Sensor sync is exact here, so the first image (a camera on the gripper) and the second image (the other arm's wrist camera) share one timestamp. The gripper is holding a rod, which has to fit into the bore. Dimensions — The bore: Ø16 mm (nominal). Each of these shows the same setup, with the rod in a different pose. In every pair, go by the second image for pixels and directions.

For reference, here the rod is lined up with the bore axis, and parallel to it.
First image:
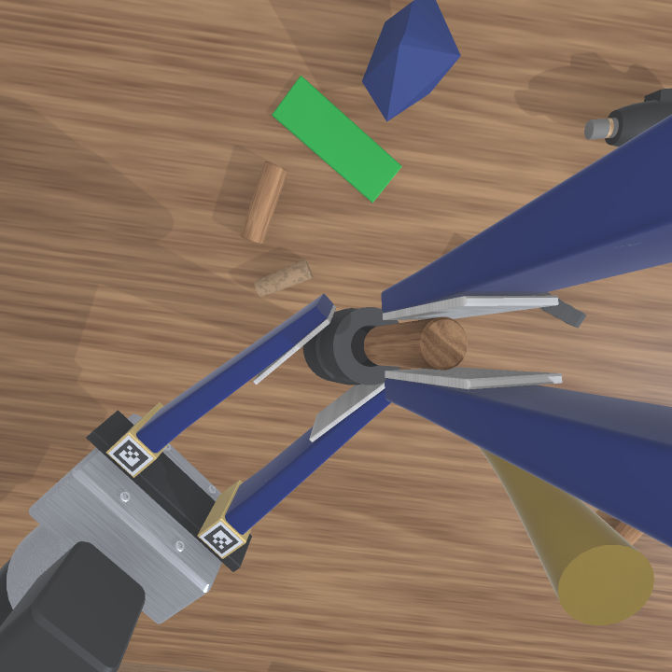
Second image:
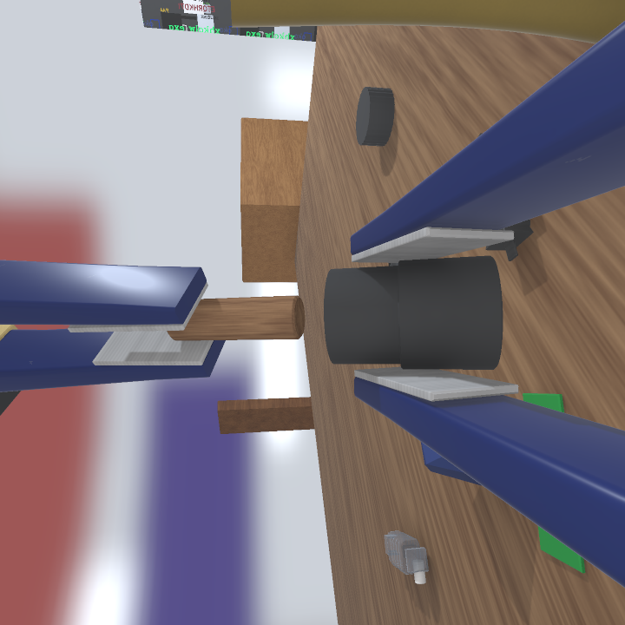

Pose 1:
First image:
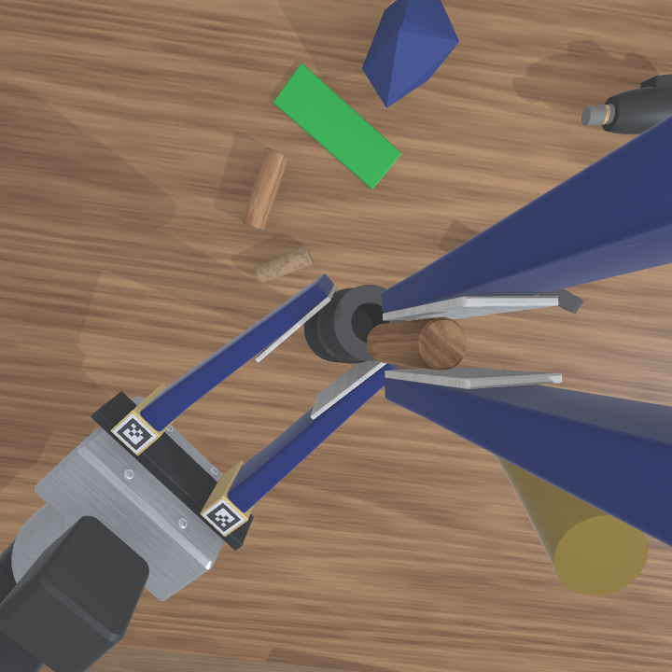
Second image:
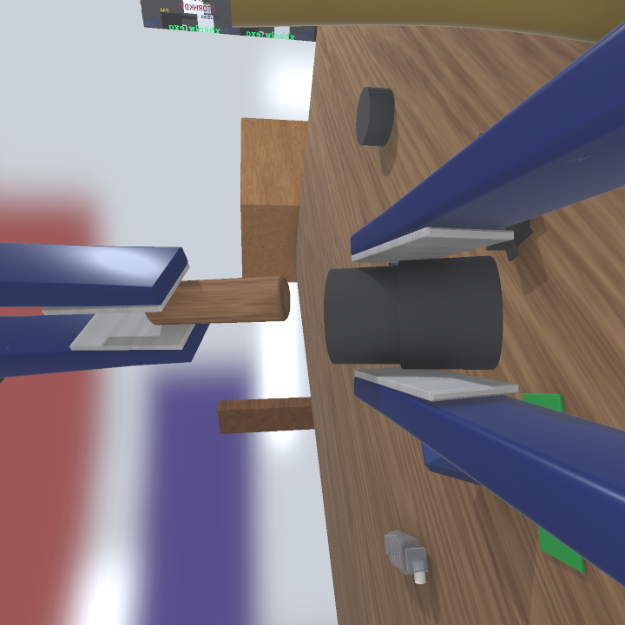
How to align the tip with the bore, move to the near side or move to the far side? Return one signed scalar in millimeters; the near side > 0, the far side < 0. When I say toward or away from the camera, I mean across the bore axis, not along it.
-5.6
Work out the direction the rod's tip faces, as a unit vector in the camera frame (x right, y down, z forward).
[0.98, -0.03, -0.20]

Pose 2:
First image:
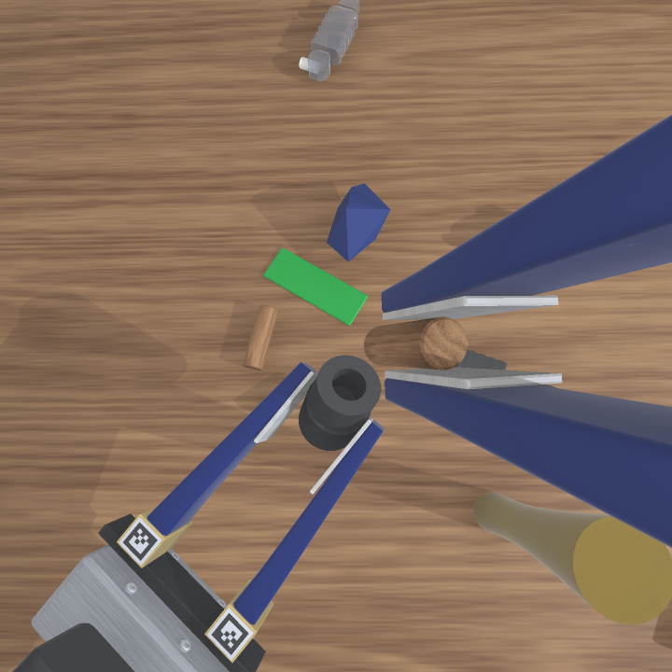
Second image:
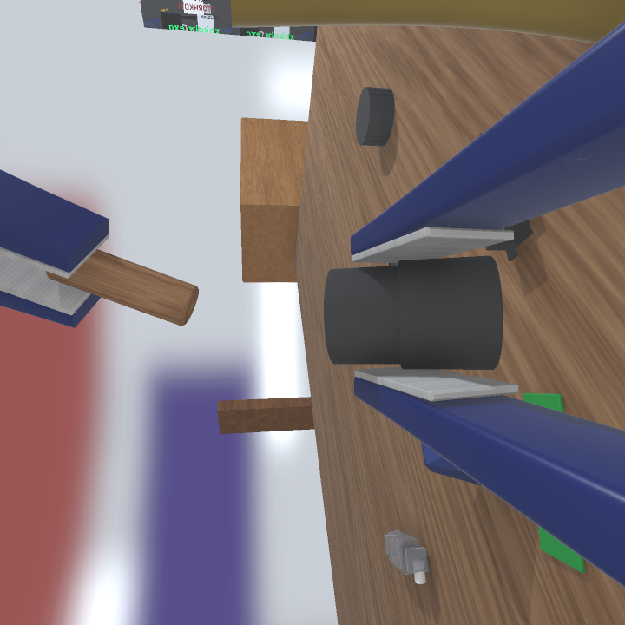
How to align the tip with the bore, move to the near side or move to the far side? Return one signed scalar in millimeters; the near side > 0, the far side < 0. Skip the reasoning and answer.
-4.8
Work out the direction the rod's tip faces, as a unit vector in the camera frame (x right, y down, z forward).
[0.93, 0.35, 0.09]

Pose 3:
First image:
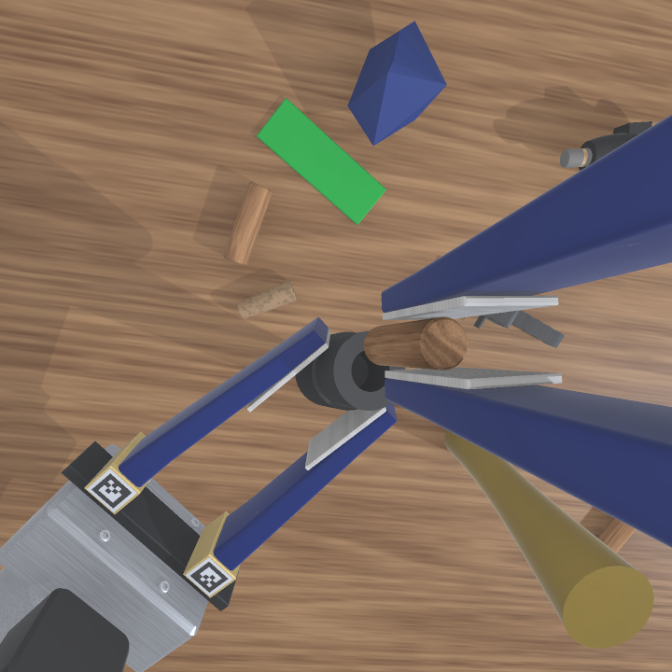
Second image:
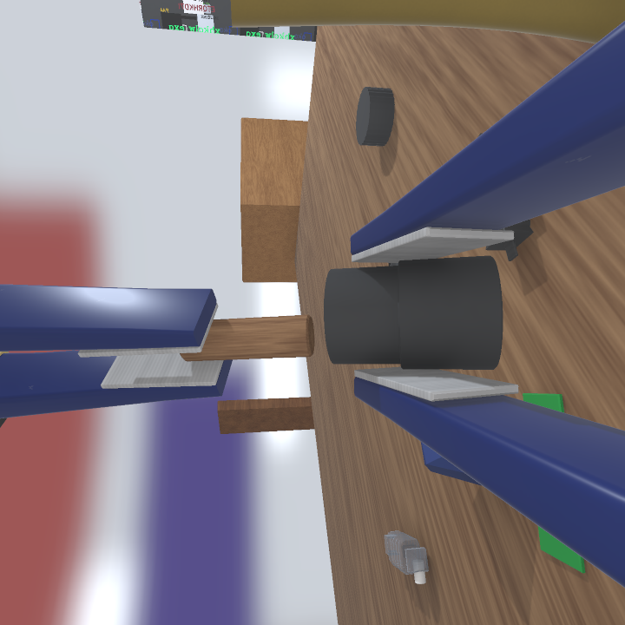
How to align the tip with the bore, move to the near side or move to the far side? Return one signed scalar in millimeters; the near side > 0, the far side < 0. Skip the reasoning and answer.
6.5
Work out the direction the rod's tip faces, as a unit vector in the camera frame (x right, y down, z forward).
[0.99, -0.05, -0.15]

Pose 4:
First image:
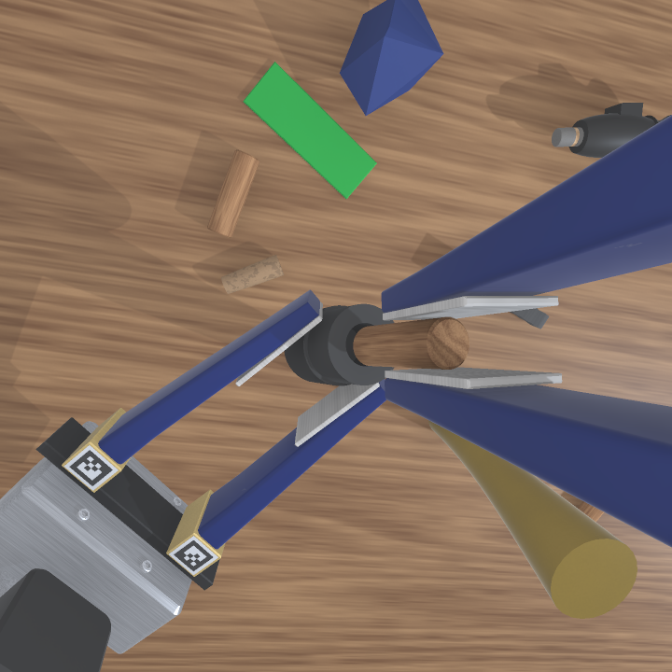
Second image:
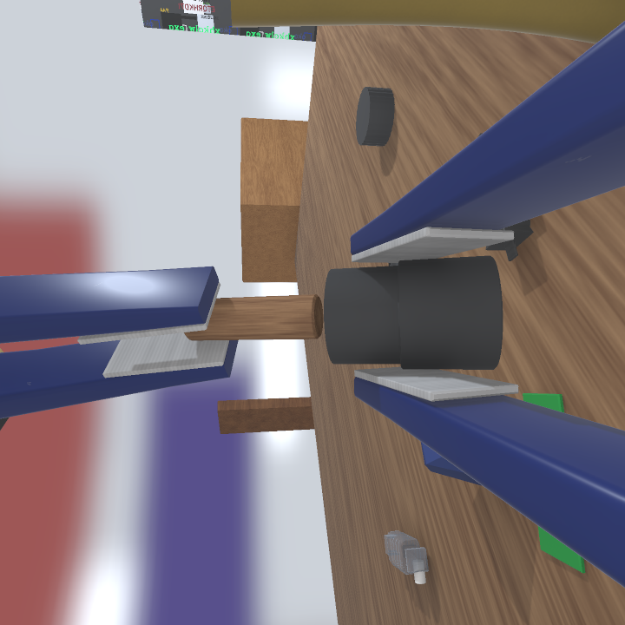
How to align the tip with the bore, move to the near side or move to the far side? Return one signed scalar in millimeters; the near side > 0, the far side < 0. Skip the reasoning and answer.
-0.8
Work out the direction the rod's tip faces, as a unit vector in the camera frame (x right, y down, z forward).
[0.97, -0.03, -0.24]

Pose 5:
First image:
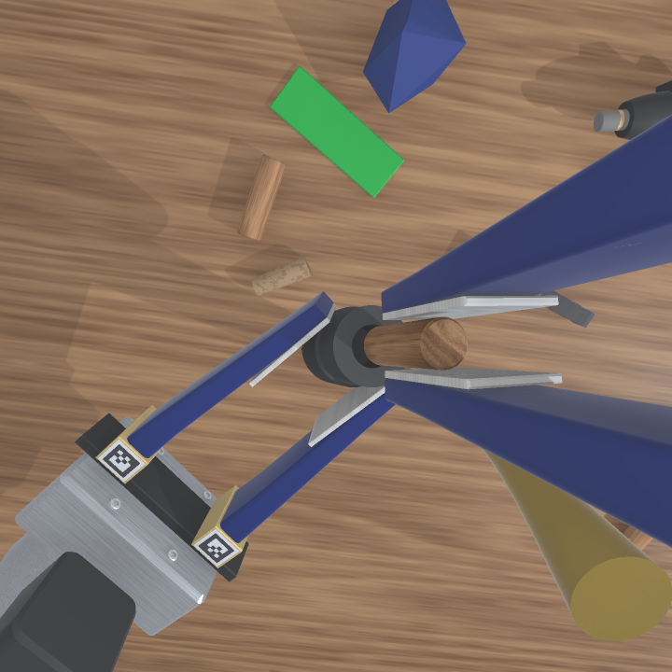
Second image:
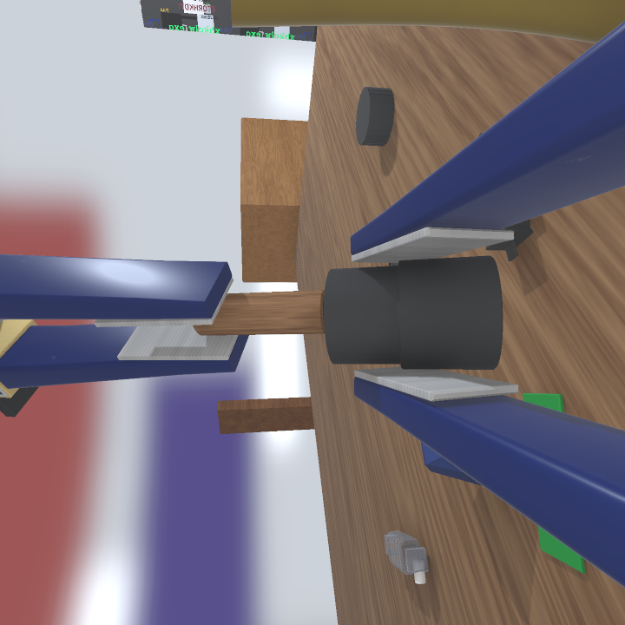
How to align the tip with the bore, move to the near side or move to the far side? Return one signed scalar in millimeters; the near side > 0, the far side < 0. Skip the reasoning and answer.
1.9
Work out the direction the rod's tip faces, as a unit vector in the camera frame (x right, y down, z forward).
[0.97, -0.03, -0.24]
